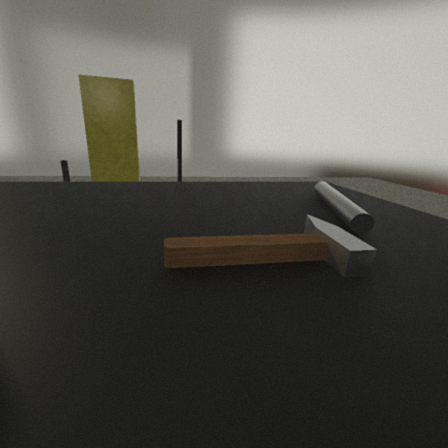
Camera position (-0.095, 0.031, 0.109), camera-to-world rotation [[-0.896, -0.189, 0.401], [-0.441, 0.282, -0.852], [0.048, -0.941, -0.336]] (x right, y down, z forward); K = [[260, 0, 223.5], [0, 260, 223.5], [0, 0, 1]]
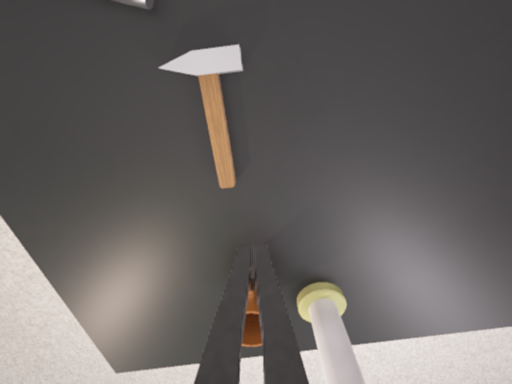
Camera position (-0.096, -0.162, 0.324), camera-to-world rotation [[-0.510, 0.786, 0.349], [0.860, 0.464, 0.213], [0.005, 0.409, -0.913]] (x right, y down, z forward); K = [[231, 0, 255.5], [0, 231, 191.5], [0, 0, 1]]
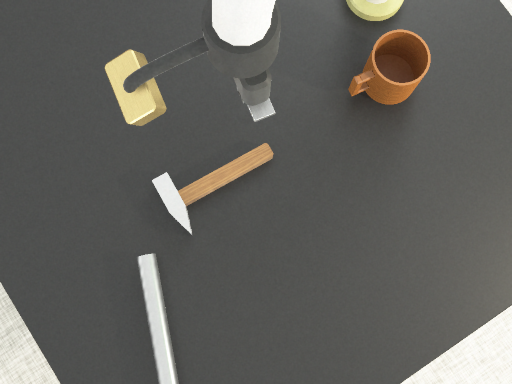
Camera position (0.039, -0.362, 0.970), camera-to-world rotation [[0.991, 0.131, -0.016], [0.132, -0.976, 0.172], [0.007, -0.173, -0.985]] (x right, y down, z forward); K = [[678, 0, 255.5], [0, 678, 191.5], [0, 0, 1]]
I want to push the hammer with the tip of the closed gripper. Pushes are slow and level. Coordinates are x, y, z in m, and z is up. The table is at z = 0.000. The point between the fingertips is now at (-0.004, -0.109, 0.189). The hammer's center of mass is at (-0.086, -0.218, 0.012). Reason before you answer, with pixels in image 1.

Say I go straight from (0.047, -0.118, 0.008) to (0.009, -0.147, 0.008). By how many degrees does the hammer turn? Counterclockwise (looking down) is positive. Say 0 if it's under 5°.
Center of mass: (326, 244)
Path: (144, 256) to (202, 253)
The line of the push goes through the center of mass.
That leaves almost no lever to turn it.
Answer: 0
